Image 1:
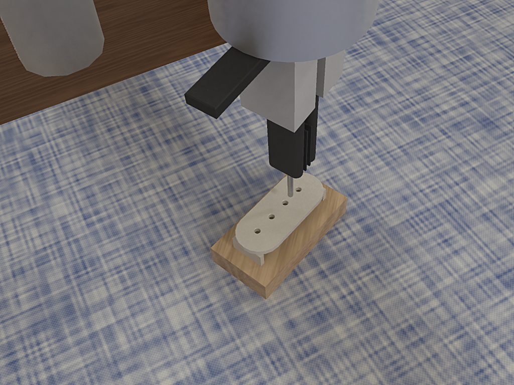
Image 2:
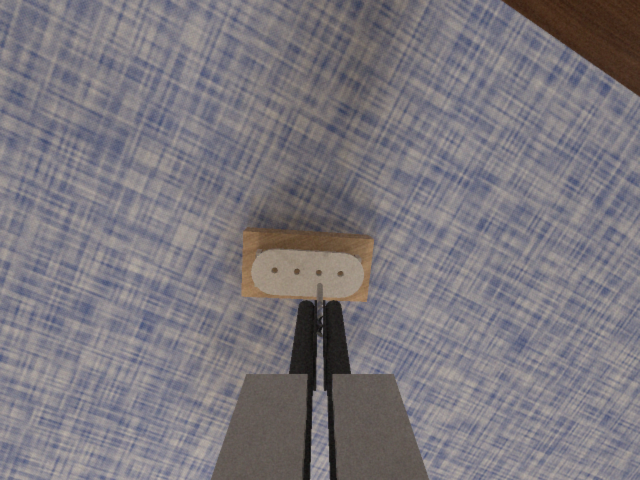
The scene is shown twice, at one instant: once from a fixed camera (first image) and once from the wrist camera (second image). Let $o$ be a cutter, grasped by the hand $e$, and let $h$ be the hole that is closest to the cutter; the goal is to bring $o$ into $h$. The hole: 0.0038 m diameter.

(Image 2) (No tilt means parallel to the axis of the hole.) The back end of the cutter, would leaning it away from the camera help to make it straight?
No
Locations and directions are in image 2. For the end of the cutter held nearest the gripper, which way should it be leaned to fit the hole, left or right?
right
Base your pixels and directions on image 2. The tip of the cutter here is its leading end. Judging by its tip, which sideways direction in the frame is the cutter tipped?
Right
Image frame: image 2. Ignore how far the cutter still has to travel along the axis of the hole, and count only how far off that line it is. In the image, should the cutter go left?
No
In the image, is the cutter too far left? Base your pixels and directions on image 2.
Yes
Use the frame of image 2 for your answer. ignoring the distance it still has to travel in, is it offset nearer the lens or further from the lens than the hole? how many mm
further from the lens, 4 mm
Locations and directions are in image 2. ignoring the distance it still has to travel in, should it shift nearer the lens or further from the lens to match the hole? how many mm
nearer the lens, 4 mm
